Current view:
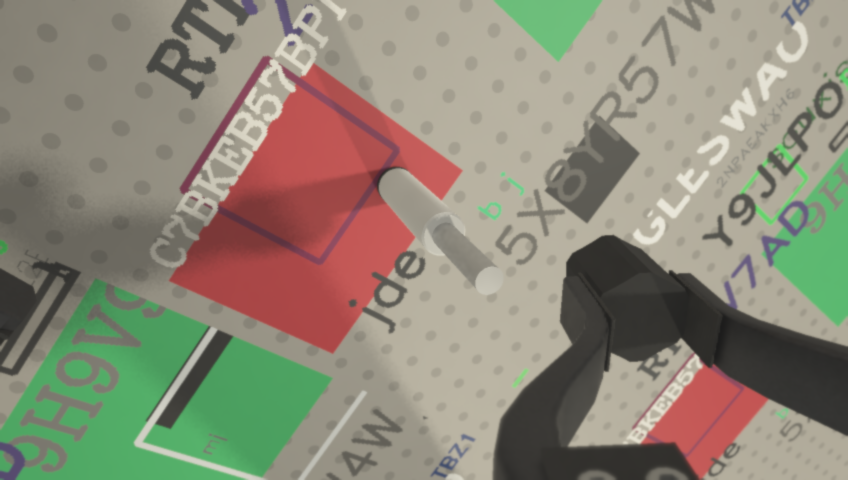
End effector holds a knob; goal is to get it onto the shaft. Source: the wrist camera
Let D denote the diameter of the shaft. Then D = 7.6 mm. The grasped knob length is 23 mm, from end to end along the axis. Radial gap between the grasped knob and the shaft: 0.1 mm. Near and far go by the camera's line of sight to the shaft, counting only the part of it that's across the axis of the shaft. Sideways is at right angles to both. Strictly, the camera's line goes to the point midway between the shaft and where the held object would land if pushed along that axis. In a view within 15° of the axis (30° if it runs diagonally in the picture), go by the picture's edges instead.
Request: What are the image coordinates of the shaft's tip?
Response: (489, 280)
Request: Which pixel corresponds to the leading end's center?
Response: (604, 274)
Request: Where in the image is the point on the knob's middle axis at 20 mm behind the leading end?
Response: (635, 312)
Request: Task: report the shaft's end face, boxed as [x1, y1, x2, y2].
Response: [475, 266, 503, 294]
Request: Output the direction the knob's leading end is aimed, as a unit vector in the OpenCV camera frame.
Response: [-0.05, -0.36, 0.93]
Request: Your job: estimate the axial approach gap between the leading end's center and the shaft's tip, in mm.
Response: 3.0 mm
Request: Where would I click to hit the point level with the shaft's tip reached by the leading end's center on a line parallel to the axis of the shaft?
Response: (597, 269)
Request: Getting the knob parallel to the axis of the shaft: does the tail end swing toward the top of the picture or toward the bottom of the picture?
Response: up
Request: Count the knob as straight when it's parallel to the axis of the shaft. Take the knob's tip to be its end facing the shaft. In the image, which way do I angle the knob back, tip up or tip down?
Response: Tip down
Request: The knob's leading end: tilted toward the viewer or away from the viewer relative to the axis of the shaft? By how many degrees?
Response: away, 13.1°
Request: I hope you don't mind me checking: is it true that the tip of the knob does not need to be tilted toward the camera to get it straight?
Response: No
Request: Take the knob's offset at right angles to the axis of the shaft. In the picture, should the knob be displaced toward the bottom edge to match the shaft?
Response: Yes
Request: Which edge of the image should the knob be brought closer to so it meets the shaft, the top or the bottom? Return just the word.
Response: bottom
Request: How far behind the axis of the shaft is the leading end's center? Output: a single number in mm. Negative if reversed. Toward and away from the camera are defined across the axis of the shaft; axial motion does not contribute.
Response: 24.0
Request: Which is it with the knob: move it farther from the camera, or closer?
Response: Move it closer to the camera, 24.0 mm.
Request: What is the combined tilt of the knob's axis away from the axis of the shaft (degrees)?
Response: 16.1°
